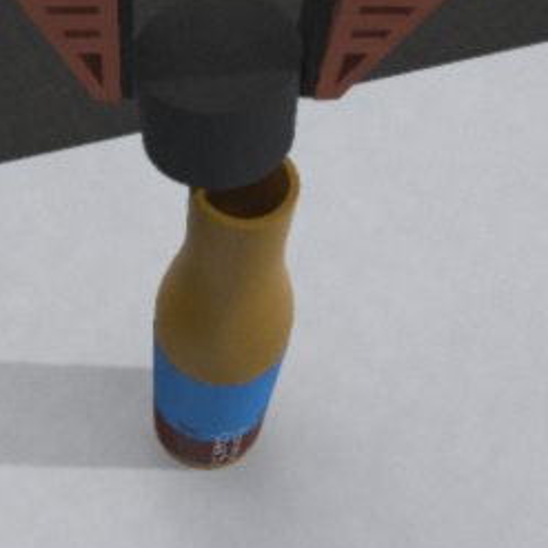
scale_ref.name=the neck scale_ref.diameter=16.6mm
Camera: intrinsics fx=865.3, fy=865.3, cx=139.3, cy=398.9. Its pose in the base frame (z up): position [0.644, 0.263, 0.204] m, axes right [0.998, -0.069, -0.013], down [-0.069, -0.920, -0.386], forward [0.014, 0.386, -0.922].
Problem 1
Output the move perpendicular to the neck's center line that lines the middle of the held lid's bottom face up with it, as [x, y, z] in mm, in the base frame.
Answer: [4.3, -2.6, 0.0]

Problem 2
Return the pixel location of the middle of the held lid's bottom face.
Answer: (217, 132)

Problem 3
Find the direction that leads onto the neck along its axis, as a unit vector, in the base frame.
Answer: [0.00, 0.00, -1.00]

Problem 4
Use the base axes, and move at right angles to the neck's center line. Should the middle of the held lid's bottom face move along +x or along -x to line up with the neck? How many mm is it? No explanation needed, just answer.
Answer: 4.3 mm +x

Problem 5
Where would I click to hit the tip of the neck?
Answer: (244, 181)

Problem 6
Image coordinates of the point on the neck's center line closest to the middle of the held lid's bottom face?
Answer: (250, 145)

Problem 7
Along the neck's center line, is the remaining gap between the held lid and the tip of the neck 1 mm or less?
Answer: No

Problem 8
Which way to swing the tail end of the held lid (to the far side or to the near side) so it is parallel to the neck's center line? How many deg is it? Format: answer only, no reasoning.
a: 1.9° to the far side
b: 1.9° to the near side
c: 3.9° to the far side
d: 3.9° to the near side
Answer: d

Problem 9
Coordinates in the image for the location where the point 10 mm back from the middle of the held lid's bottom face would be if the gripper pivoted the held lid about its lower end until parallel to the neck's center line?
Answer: (223, 81)

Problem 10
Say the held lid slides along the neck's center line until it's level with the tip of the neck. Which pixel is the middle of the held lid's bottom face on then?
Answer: (213, 168)

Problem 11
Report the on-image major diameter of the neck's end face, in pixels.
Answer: 111

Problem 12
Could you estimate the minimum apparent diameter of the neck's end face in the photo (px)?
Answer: 91

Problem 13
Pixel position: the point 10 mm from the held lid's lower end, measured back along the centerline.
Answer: (217, 77)

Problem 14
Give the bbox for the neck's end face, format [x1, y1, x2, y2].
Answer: [189, 136, 300, 227]

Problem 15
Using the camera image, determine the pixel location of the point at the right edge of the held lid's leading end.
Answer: (294, 135)

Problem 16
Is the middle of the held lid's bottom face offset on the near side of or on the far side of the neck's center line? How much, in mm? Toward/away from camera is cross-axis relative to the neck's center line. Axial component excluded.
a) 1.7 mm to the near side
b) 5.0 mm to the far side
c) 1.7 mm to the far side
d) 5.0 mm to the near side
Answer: c

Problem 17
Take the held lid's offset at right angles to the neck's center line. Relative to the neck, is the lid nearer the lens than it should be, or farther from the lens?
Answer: Farther
